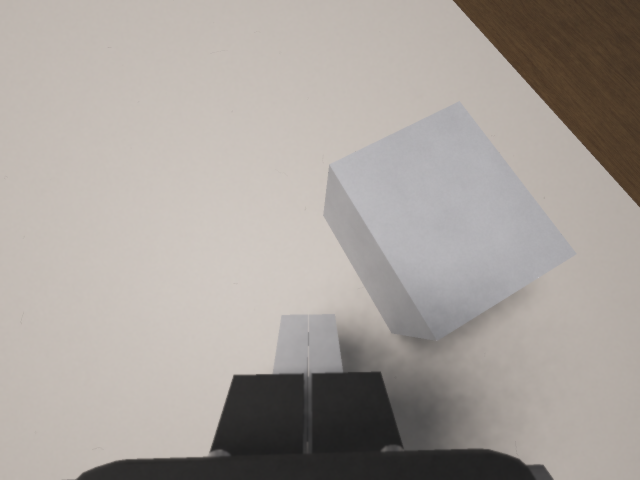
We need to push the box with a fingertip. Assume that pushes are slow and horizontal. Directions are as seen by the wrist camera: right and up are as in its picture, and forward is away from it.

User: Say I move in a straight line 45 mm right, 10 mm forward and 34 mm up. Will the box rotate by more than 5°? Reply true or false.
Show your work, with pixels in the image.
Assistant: The push goes from [308, 323] to [406, 243].
In the image, it goes mostly right.
The center of mass is at [421, 230]. Projected to the push's height, it's at [439, 216].
The push's line passes through the center of mass.
Pushing right, through the center of mass, slides it with almost no turn.
Answer: false
